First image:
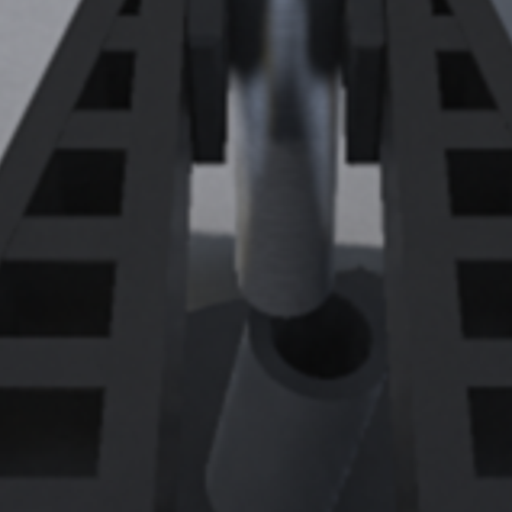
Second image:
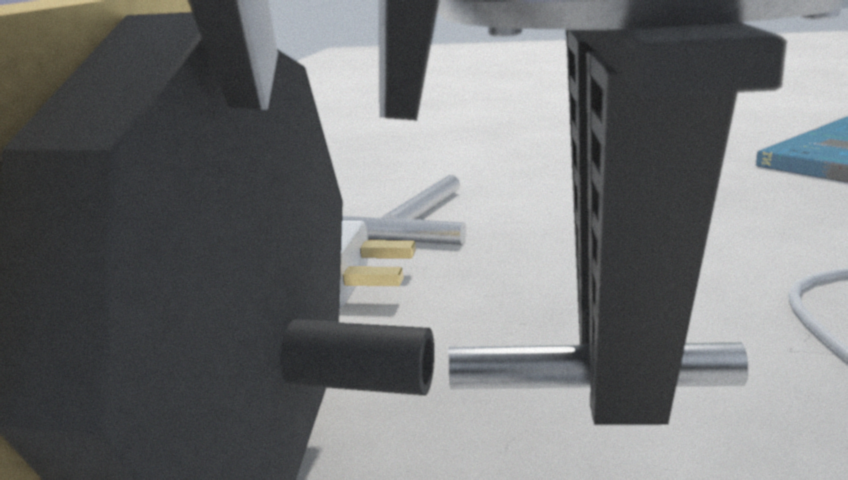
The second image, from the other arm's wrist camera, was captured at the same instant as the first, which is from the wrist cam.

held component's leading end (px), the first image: [285, 275]
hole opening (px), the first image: [321, 333]
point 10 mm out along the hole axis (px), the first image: [343, 267]
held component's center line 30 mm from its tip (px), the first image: [285, 38]
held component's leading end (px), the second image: [449, 368]
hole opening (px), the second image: [427, 361]
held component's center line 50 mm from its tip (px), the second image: [714, 364]
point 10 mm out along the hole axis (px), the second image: [479, 365]
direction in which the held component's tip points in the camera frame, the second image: [-1.00, 0.03, 0.09]
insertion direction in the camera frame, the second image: [-0.97, -0.03, 0.25]
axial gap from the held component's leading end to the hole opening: 3.4 mm
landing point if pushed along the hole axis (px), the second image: [432, 366]
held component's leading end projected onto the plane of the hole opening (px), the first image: [279, 297]

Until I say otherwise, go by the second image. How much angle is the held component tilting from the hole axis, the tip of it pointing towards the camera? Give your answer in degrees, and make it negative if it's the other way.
8.3

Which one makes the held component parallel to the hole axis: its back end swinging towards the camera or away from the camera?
towards

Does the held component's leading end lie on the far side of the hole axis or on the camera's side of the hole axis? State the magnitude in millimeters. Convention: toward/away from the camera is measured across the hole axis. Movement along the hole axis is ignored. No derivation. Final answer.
far side, 4.9 mm

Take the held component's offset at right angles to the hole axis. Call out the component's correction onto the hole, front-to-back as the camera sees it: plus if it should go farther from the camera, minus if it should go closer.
-4.9 mm

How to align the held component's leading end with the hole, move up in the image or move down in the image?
up

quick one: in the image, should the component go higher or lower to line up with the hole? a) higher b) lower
a

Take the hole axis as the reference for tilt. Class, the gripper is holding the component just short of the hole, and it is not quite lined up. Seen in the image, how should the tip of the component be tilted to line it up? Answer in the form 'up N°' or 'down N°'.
up 4.8°

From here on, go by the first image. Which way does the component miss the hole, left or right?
left
